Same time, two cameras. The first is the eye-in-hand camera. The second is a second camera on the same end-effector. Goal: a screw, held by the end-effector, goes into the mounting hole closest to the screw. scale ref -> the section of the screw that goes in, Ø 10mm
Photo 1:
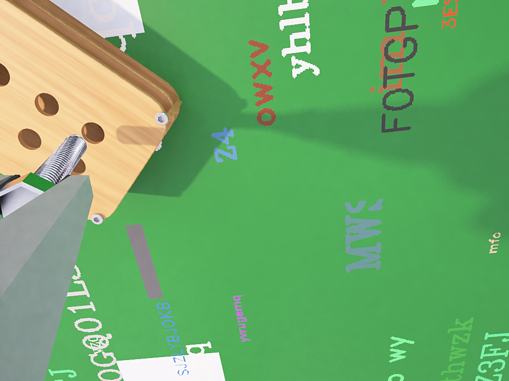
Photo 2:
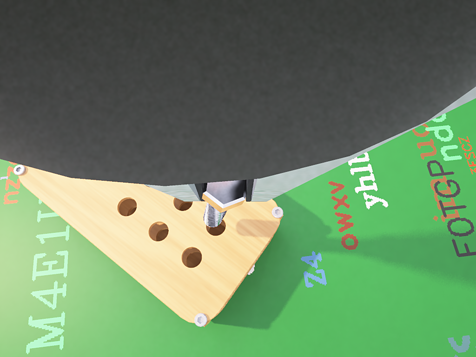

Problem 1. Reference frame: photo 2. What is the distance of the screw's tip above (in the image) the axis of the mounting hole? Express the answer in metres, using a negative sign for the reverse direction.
+0.0004
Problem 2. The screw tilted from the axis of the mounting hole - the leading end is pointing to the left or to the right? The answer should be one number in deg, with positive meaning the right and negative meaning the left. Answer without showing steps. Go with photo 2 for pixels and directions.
-9
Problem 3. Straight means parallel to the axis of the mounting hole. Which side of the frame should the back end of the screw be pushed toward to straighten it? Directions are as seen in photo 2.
Left
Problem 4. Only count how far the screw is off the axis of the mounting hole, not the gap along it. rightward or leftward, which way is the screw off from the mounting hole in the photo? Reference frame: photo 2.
leftward
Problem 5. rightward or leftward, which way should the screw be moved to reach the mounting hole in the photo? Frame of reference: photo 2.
rightward
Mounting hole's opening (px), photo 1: [92, 133]
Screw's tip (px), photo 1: [76, 144]
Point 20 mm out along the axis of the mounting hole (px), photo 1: [75, 147]
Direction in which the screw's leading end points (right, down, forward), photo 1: [-0.15, -0.44, 0.88]
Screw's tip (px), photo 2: [212, 218]
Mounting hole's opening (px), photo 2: [215, 225]
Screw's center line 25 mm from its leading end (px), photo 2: [217, 206]
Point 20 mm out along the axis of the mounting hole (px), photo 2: [213, 218]
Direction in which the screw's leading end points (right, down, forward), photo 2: [-0.15, 0.33, 0.93]
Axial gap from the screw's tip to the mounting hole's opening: 0.0174 m
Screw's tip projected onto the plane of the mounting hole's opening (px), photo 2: [214, 225]
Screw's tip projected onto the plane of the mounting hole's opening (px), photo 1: [91, 132]
